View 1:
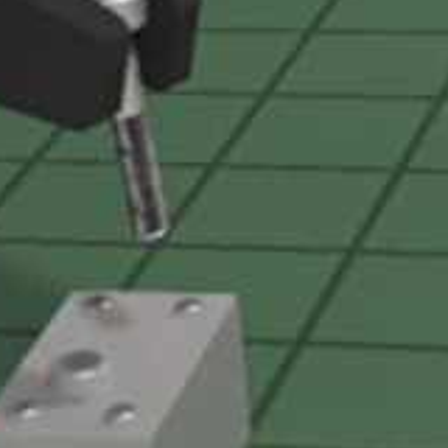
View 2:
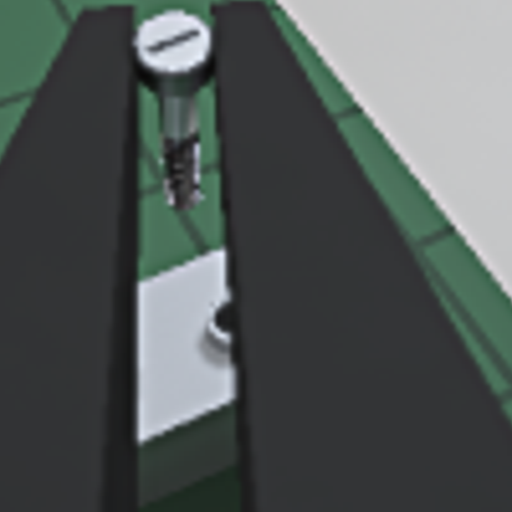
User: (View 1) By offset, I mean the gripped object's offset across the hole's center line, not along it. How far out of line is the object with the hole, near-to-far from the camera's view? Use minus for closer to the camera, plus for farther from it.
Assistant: -1.7 mm

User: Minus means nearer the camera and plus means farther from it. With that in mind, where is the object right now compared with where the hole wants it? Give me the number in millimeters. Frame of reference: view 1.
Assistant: -1.7 mm

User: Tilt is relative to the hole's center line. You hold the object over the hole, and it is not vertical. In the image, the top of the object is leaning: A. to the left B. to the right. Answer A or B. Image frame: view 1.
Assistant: A

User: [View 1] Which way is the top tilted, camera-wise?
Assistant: Away from the camera.

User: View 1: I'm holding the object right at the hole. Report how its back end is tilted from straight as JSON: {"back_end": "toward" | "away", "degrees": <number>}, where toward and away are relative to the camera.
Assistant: {"back_end": "away", "degrees": 4}

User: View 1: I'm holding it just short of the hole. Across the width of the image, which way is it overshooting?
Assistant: To the right.

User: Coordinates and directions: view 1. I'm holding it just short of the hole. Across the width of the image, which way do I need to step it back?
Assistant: To the left.

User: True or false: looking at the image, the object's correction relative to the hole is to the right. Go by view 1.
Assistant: False
